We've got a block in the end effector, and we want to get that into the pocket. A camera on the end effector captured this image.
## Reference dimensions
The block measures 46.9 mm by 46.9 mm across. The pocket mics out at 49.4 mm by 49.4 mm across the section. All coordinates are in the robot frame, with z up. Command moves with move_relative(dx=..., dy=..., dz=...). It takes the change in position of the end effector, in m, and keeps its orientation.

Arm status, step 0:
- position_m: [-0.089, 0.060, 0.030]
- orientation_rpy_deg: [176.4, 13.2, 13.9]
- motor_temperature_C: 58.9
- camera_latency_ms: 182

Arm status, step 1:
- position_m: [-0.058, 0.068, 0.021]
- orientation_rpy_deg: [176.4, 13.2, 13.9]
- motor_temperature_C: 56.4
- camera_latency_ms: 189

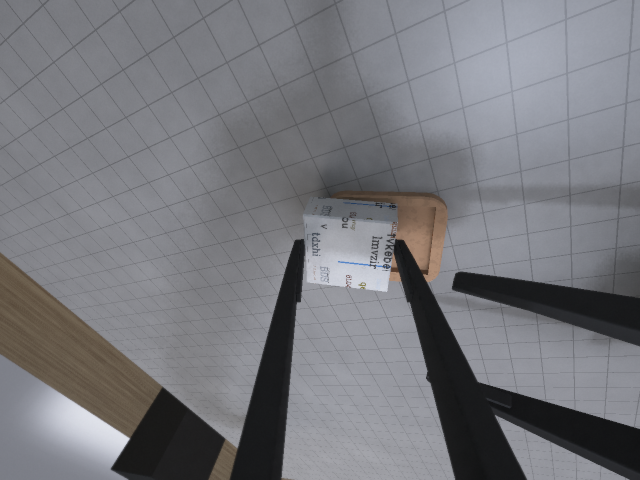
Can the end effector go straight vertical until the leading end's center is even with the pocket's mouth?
move_relative(dx=0.000, dy=0.000, dz=-0.004)
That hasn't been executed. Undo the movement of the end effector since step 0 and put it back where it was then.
move_relative(dx=-0.031, dy=-0.008, dz=0.009)
